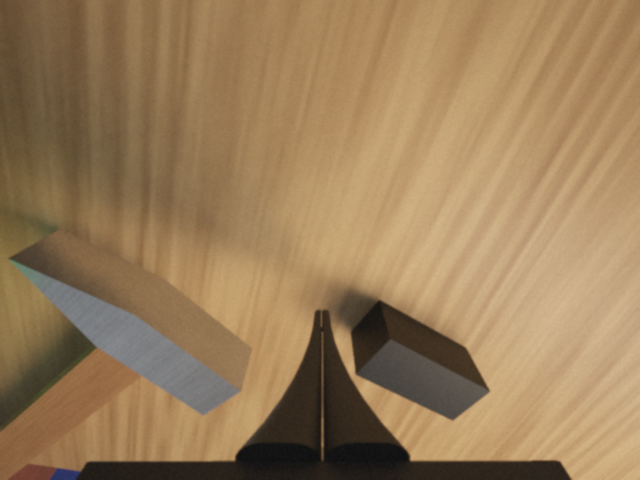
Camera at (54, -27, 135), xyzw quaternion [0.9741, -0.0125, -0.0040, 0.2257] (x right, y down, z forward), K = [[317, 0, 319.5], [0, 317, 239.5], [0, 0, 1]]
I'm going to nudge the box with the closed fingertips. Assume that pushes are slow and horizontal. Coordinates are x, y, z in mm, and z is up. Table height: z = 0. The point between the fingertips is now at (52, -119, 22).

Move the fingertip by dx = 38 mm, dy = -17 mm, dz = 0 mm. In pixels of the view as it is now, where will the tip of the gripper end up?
(402, 339)

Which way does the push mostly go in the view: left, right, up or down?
right

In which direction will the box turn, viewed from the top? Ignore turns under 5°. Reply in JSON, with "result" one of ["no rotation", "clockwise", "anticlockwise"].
{"result": "clockwise"}
